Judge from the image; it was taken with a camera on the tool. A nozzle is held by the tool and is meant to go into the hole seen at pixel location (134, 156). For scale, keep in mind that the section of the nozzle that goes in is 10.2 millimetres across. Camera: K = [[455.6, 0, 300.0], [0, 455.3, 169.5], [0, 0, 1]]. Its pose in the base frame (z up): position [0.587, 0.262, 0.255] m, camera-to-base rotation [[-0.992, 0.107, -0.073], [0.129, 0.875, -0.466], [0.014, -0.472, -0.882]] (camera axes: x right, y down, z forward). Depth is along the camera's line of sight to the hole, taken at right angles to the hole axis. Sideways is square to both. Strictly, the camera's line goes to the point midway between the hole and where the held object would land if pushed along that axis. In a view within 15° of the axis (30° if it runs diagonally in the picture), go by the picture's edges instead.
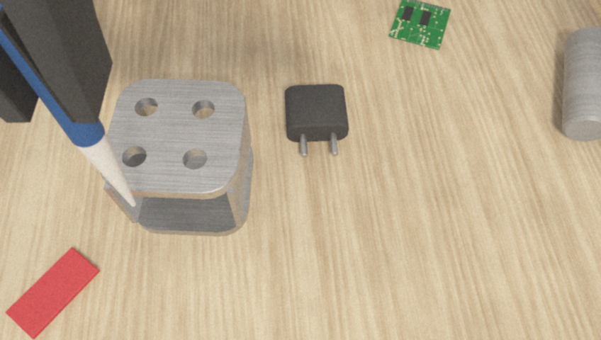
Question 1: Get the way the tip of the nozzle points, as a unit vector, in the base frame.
[0.04, 0.01, -1.00]
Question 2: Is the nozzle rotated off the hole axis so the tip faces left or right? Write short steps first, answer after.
Tip at (133, 204)
50 mm back along its center line: (91, 139)
If it were straight, that would be at (85, 141)
The difference has a component of 6.0 px right
At about 3.28 px/mm, that's 6.0 / 3.28 = 1.8 mm
Its tail end leans asin(1.8 / 50) = 2° that way, so its tip points left
Final answer: Left
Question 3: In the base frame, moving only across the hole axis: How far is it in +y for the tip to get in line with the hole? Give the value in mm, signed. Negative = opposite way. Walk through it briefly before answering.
Move right ≈ 11.9 mm, along [-0.86, -0.51, 0.00]
Move away from the camera ≈ 33.2 mm, along [0.51, -0.86, 0.00]
y: 11.9 × -0.51 + 33.2 × -0.86 = -34.6 mm
Final answer: -34.6
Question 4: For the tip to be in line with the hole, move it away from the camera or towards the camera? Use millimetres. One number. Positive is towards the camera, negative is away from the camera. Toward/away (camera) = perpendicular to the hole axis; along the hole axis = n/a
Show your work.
Tip at (133, 204), hole at (134, 156)
Gap along the axis ≈ 18.1 mm
Pushed straight in, it lands at (145, 220)
Its miss has a component of 60.6 px towards the camera
Scale that way ≈ 1.83 px/mm
Offset = 60.6 / 1.83 = 33.1 mm
Final answer: -33.1
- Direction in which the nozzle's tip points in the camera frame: [-0.05, 0.49, 0.87]
